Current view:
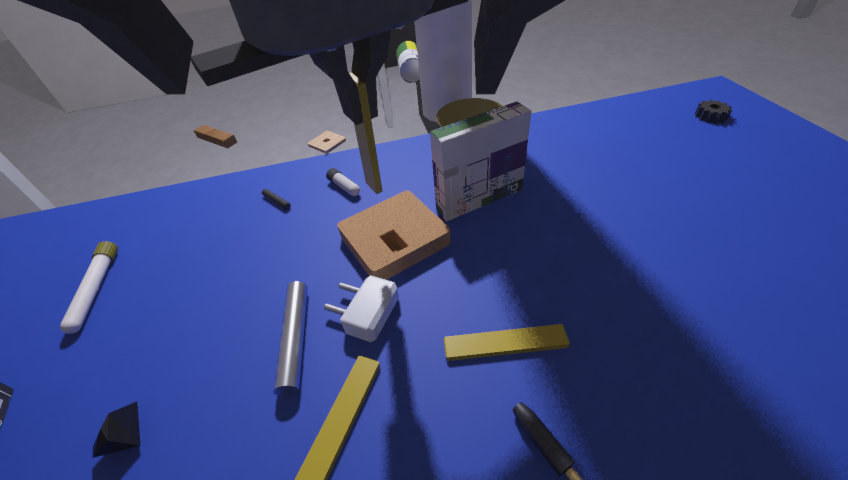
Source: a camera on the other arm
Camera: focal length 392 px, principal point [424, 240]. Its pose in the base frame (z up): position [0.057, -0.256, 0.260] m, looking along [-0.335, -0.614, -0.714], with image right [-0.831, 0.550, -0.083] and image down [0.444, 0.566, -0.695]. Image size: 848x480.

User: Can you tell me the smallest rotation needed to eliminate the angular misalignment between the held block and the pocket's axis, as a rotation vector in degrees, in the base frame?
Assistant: [5, 0, 0]
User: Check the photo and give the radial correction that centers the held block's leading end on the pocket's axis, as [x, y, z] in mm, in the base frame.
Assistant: [-5.5, 1.6, 0.0]
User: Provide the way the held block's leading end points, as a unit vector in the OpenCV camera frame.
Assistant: [0.04, 0.64, 0.77]
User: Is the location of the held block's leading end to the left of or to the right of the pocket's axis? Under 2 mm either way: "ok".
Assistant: Left
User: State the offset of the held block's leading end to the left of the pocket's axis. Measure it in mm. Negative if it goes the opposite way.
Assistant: 6
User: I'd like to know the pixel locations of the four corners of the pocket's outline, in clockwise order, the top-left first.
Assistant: [379, 236], [393, 229], [408, 245], [393, 253]
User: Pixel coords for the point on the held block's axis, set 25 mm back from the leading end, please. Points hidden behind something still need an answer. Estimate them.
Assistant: [368, 158]
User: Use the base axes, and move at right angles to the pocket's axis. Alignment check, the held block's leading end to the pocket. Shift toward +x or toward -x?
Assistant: -x
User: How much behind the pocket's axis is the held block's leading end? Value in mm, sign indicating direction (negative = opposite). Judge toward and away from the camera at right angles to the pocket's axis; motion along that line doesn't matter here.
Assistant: -1
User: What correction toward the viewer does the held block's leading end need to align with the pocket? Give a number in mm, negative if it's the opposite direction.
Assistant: -1
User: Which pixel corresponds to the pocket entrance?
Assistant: [393, 240]
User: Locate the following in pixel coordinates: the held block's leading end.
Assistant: [374, 188]
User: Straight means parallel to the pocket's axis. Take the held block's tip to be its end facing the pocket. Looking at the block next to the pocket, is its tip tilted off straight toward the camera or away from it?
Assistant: Its tip is tilted off away from the camera.
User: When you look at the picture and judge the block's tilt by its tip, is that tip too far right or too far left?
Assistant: The tip is too far left.
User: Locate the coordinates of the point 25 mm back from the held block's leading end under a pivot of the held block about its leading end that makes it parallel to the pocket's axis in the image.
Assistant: [367, 156]
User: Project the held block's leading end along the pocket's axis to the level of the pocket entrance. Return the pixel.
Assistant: [386, 242]
